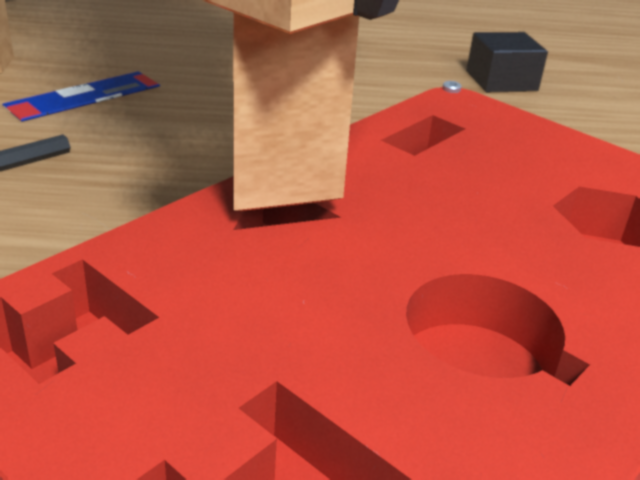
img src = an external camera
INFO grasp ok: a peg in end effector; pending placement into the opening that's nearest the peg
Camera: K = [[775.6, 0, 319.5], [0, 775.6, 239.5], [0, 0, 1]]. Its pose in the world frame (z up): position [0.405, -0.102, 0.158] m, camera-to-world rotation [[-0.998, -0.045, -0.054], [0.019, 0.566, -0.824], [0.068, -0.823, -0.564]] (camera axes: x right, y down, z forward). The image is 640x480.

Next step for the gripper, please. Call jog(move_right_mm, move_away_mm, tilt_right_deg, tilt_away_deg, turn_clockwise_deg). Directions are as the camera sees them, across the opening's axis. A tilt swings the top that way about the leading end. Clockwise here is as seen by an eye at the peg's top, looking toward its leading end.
jog(-0.1, -0.1, 0, 0, 0)

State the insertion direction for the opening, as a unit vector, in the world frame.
[0.00, 0.00, -1.00]

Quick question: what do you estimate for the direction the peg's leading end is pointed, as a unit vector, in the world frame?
[-0.01, 0.00, -1.00]

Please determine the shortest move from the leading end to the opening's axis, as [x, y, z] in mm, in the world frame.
[0.1, 0.1, 0.0]

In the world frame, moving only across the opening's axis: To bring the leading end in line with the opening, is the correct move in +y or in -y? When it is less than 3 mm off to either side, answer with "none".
none

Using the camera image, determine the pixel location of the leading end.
(280, 191)

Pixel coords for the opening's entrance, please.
(279, 206)

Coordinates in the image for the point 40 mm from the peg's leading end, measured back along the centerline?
(286, 39)

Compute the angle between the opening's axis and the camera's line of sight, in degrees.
58 deg

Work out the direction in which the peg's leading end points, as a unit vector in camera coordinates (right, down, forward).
[-0.06, 0.83, 0.56]

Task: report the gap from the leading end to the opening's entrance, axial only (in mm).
4.5 mm

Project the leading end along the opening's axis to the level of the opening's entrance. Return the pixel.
(280, 206)
